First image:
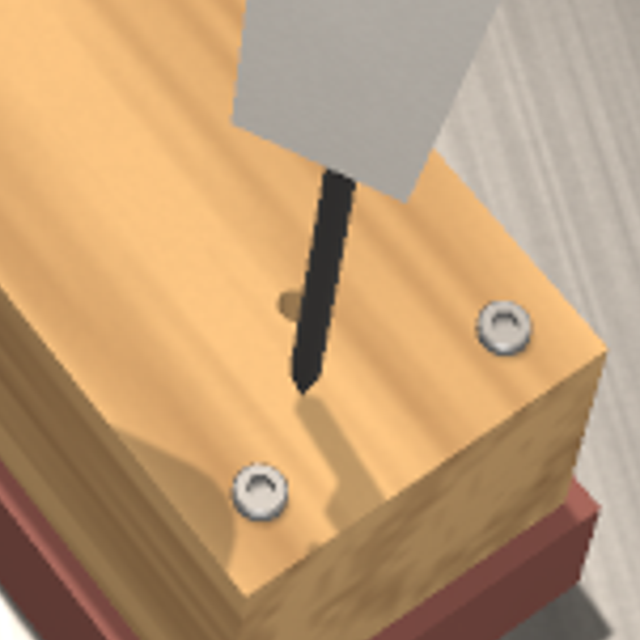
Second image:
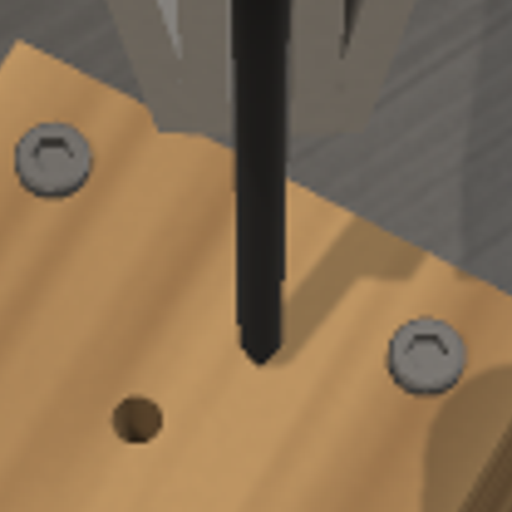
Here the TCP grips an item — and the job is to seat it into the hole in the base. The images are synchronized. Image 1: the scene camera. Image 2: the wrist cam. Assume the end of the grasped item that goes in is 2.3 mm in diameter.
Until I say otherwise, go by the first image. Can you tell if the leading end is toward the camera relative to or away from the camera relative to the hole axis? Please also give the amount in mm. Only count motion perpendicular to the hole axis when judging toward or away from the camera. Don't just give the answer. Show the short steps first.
The first image: leading end at x=301, y=393, hole at x=295, y=305
The second image: leading end at x=260, y=364, hole at x=137, y=419
Let g be the gap along the axis, d the offset away from the first image's camera, and s the offset to the right in the first image
s ≈ 1.6 mm
In the first image it looks -6.0 mm out along the axis: 0.49 g + 0.87 d = -6.0
In the second image it looks 6.7 mm across the axis (right is positive): -0.99 d - 0.1 s = 6.7
Solving: g = 0.1 mm, d = -6.9 mm
=> toward, 6.9 mm
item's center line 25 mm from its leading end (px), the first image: x=332, y=219
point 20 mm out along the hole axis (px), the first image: x=320, y=166
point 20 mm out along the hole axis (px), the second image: x=117, y=250
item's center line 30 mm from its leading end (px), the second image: x=260, y=78
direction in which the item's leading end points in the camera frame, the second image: [0.00, 0.26, 0.97]
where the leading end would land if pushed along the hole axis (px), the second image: x=260, y=365
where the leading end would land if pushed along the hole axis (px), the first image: x=301, y=394
